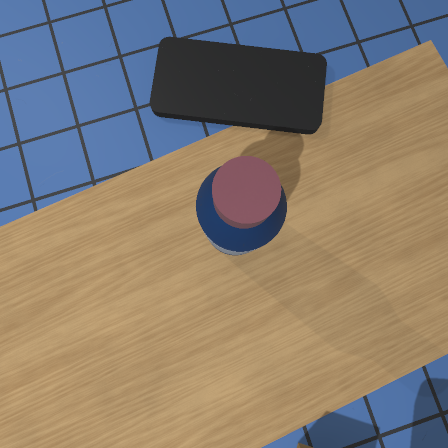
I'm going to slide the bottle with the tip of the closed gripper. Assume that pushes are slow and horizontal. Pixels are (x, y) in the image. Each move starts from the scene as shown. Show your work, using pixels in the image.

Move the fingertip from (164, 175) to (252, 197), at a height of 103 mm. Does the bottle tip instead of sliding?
Center of mass: (238, 214)
The push is 103 mm up, and the edge of the base is 23 mm past the center of mass.
Tipping takes table friction over about 0.2, and most tables have more.
Answer: Yes.

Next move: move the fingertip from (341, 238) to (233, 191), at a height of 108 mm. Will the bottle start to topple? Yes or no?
Center of mass: (238, 214)
The push is 108 mm up, and the edge of the base is 23 mm past the center of mass.
Tipping takes table friction over about 0.2, and most tables have more.
Answer: Yes
